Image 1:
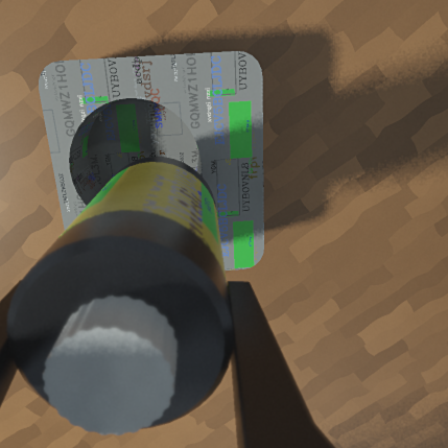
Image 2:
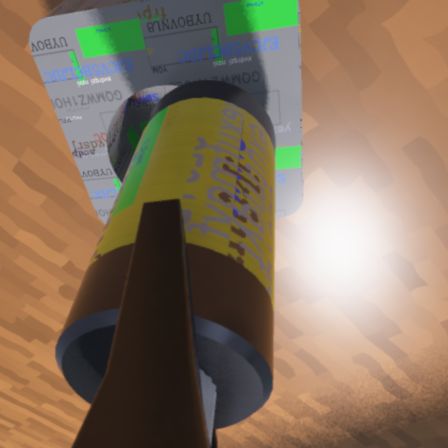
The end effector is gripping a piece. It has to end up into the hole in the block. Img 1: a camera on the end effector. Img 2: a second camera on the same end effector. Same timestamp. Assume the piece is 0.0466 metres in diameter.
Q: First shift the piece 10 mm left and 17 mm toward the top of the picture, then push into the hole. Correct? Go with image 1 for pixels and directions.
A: Not yet. Tilt the piece's back end 2° right, pivoting on its leading end. Then make that move, and guide it straight in.
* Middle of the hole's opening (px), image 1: [135, 167]
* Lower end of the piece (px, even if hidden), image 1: [159, 213]
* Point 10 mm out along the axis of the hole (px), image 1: [133, 171]
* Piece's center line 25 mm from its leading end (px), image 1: [154, 232]
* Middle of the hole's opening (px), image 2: [174, 155]
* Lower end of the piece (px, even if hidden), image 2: [210, 143]
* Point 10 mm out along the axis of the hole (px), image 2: [169, 168]
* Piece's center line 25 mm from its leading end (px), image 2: [202, 183]
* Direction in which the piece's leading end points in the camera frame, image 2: [0.12, -0.73, 0.67]
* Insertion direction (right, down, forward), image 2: [0.12, -0.70, 0.70]
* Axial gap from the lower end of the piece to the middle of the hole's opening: 11 mm
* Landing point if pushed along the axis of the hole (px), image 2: [213, 129]
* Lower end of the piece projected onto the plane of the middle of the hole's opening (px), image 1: [160, 206]
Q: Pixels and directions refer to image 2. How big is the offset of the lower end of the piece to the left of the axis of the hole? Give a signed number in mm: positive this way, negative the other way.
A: -12
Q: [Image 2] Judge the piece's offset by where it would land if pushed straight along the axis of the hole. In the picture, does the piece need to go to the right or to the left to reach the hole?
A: It needs to go to the left.
